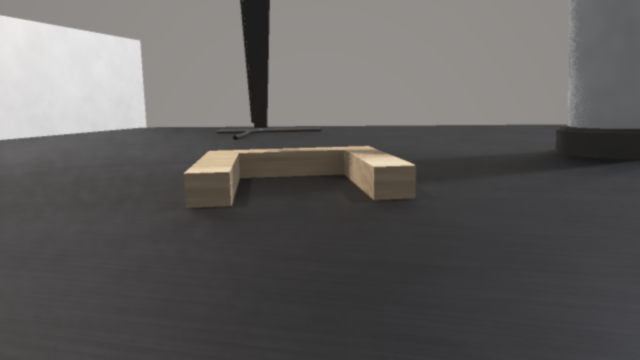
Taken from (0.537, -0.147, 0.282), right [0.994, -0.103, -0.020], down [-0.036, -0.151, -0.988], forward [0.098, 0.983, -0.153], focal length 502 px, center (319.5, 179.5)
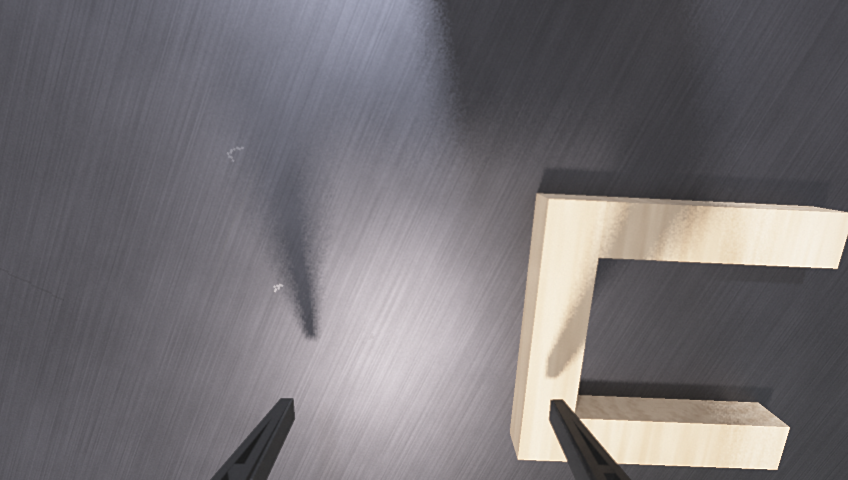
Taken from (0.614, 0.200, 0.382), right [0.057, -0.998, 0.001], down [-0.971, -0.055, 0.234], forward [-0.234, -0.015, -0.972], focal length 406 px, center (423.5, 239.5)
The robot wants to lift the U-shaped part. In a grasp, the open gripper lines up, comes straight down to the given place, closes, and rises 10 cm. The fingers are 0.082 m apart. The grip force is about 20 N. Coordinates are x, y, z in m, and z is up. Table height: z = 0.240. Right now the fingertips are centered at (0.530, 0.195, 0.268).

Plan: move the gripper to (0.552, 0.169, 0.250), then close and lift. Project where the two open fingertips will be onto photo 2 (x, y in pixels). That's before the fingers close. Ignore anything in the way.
(385, 325) and (617, 327)

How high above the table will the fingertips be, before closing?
0.010 m

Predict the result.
It's held firmly, and lifts cleanly.

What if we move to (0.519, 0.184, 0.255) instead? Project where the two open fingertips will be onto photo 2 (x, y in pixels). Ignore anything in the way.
(337, 414) and (566, 415)

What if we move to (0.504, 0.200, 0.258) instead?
(290, 454) and (518, 454)
